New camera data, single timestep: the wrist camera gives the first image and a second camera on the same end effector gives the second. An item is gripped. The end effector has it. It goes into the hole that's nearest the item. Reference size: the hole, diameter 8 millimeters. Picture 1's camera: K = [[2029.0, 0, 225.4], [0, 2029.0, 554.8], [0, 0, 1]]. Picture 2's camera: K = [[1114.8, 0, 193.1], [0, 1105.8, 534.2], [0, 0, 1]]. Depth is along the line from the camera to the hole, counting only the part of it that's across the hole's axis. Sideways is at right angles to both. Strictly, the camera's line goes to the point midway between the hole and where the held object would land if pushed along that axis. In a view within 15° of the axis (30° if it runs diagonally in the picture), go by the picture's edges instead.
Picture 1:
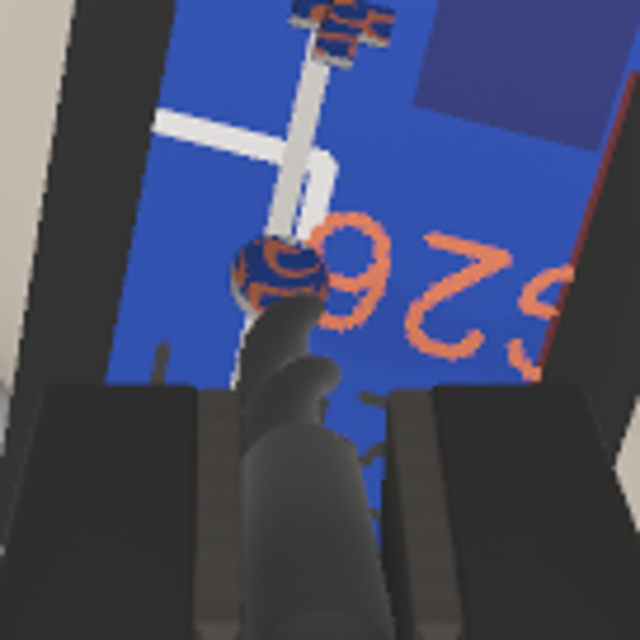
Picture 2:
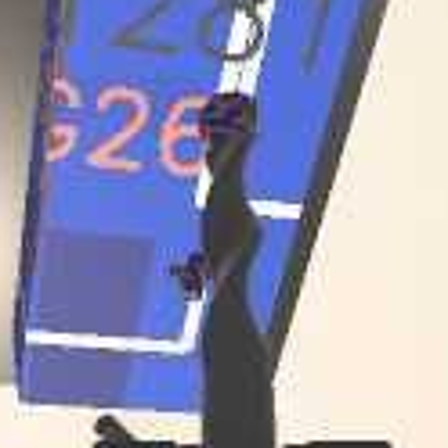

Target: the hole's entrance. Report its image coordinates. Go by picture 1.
(279, 284)
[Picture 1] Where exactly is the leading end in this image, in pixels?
(283, 326)
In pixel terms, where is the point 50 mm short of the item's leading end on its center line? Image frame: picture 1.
(308, 550)
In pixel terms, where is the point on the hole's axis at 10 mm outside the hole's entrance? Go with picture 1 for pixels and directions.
(260, 337)
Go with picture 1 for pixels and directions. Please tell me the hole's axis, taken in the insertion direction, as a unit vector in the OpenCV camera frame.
[0.16, -0.52, 0.84]
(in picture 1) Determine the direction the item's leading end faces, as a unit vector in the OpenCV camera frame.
[0.00, -0.35, 0.94]
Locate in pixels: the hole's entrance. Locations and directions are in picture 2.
(230, 123)
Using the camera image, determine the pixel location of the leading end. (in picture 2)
(230, 147)
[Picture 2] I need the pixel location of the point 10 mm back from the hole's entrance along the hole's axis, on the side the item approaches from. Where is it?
(246, 160)
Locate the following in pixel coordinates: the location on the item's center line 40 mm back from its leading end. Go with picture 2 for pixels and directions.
(237, 404)
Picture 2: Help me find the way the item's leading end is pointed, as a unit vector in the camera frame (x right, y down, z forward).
[0.00, -0.83, 0.55]
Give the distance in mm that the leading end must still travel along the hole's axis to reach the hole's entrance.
7.1 mm
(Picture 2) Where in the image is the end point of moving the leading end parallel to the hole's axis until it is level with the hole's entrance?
(219, 121)
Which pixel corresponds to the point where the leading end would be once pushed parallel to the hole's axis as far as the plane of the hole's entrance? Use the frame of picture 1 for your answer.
(295, 288)
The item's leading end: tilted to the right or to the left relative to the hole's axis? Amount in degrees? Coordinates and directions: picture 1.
Left, 6 deg
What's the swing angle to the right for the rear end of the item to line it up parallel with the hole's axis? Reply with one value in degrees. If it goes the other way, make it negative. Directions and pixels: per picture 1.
-6
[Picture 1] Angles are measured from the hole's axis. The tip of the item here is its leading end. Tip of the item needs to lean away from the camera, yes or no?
No
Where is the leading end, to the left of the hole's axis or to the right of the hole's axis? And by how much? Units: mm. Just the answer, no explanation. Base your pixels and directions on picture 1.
Right, 1.3 mm
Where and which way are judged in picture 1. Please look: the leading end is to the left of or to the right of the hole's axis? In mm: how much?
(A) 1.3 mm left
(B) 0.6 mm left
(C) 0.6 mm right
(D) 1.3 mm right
D
